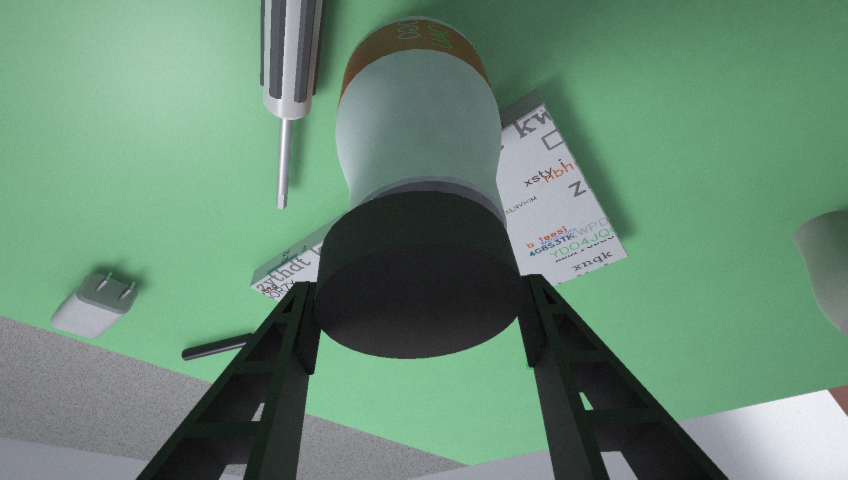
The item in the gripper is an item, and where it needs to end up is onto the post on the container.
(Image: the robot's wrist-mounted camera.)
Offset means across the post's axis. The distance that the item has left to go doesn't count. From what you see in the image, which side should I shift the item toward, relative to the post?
The right

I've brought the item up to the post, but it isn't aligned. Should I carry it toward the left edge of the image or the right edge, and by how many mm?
The right edge, 3.3 mm
